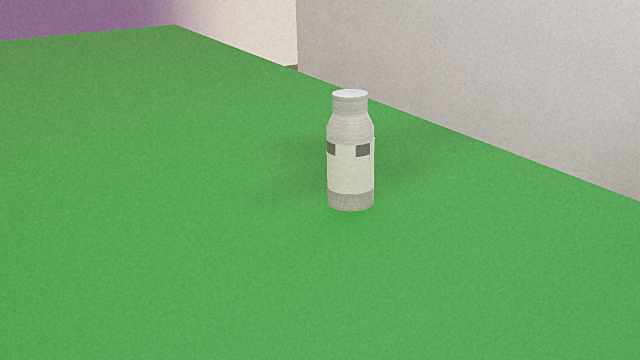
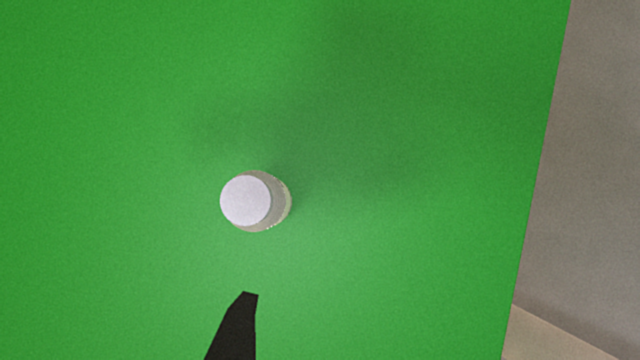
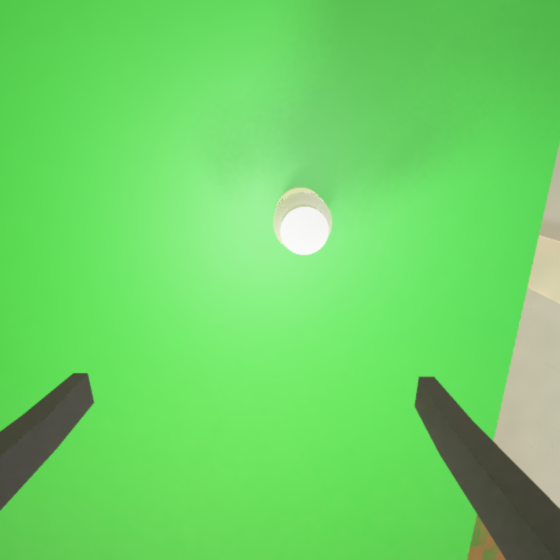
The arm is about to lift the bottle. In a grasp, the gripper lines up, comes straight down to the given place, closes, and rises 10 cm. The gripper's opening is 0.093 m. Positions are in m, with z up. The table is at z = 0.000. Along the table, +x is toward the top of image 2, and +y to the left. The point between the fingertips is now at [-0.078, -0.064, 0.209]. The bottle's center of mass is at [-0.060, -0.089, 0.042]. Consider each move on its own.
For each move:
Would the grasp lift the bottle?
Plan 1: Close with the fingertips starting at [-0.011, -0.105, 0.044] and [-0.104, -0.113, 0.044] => No
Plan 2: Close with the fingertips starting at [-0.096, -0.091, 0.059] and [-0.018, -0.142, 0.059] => No
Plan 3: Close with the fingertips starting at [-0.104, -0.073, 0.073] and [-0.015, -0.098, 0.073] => Yes
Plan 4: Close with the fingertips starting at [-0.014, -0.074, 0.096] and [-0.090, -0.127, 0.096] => No
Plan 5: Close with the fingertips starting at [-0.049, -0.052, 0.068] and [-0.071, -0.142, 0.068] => Yes
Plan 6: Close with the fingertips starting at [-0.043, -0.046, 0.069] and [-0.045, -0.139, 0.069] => No
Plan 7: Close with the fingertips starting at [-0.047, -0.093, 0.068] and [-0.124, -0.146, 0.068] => No
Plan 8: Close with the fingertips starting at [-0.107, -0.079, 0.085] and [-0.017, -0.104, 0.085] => Yes
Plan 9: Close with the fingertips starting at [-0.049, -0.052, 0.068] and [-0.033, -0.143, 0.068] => No
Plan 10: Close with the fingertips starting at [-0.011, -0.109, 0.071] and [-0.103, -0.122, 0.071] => No
